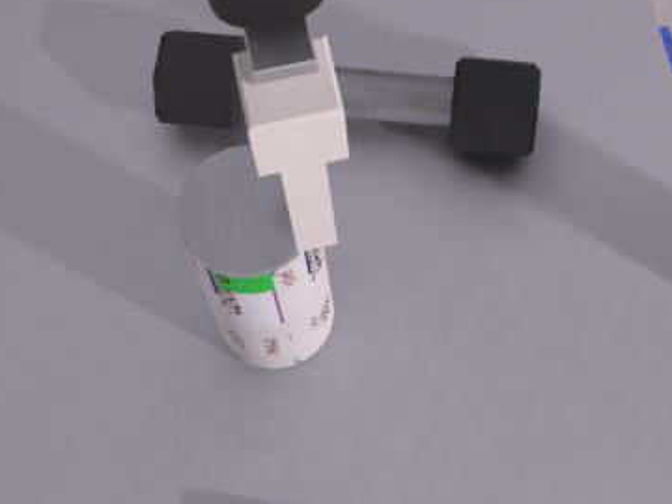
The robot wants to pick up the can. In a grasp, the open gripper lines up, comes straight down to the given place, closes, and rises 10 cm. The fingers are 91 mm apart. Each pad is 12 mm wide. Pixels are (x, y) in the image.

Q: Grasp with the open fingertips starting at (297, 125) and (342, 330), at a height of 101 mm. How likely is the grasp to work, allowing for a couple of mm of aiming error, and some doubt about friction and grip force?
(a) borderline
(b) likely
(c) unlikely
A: c
